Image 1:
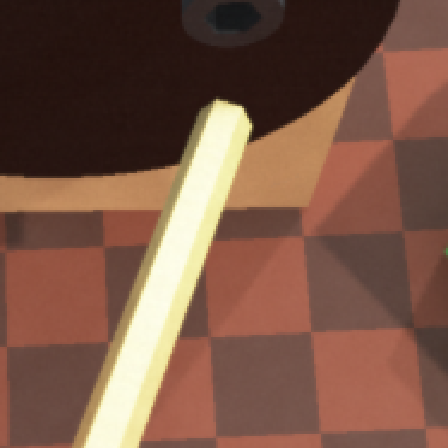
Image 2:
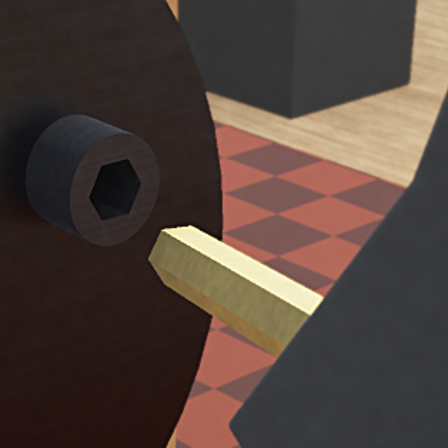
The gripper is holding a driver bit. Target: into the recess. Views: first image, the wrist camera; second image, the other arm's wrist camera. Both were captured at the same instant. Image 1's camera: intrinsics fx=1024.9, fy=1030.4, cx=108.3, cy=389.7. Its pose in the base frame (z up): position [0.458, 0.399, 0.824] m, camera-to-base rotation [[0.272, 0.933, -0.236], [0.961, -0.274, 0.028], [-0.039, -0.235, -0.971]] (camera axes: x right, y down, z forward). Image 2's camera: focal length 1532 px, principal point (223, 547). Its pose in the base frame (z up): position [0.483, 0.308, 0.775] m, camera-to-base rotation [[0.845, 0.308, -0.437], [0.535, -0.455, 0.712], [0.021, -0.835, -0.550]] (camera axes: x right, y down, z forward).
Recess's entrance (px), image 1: (232, 18)
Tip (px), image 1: (226, 116)
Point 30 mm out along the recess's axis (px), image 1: (240, 273)
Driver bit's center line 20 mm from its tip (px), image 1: (172, 264)
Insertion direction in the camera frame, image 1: [0.00, -0.97, 0.23]
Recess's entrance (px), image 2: (115, 190)
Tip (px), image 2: (176, 254)
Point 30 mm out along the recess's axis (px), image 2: (330, 286)
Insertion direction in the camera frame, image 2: [-0.67, -0.42, 0.61]
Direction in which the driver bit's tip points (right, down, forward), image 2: [-0.38, -0.38, 0.84]
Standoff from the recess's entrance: 10.2 mm
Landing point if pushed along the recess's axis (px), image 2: (110, 223)
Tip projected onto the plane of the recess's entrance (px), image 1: (224, 35)
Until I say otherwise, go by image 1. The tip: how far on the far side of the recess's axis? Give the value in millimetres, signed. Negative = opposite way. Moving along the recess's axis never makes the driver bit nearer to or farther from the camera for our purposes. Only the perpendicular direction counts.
3.2
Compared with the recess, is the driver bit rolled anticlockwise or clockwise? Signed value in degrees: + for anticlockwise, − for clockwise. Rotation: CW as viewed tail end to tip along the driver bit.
-2
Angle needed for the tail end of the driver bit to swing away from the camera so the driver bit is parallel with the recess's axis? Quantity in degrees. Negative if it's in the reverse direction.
11
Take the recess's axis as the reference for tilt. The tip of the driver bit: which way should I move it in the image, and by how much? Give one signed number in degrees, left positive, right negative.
18°
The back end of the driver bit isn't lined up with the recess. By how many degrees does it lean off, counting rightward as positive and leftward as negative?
-18°
